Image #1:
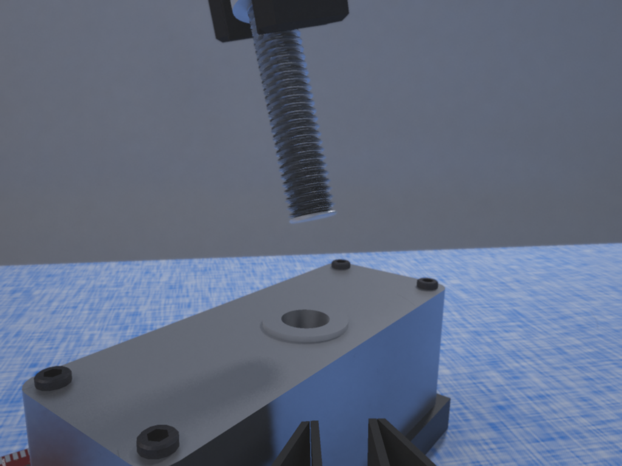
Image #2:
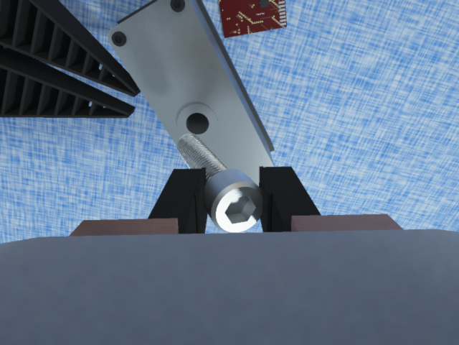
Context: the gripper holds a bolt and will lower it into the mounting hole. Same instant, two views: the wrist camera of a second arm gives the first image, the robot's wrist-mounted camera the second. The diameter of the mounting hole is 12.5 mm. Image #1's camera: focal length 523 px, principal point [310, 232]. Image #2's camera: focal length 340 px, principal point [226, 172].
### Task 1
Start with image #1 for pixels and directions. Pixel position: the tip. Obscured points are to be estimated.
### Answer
[313, 219]
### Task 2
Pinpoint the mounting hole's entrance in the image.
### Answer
[305, 318]
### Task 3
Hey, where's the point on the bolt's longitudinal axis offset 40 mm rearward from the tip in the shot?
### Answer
[280, 57]
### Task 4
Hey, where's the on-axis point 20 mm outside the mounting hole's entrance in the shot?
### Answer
[307, 243]
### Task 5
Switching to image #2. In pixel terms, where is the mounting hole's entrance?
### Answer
[197, 123]
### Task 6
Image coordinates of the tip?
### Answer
[188, 144]
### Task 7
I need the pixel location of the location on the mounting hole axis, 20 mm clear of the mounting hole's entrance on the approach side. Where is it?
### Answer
[195, 138]
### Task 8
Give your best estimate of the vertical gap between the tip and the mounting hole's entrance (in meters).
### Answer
0.0267 m
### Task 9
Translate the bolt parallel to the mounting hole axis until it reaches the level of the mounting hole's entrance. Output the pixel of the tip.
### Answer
[191, 124]
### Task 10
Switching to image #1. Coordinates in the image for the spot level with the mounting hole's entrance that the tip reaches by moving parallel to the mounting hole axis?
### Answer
[311, 322]
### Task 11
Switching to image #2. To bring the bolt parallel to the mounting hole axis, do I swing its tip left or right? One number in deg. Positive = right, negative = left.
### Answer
18
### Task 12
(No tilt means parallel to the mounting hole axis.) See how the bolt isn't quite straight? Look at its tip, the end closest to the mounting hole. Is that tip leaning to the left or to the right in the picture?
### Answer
Left
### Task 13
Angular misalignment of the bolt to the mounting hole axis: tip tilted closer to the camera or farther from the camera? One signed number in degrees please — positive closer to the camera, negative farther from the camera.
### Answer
-8
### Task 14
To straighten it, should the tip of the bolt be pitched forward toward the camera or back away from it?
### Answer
The tip should be pitched forward toward the camera.
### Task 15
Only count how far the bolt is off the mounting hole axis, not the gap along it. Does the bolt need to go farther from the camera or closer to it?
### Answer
Closer to the camera, by 0.6 mm.
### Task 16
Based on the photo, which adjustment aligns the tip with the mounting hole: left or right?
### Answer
right
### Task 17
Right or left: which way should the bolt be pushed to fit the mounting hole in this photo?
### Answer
It should be pushed to the right.
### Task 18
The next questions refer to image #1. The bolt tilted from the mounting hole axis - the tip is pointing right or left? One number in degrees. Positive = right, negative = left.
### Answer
13
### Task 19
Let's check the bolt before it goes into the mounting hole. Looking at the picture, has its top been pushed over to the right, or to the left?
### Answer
Left
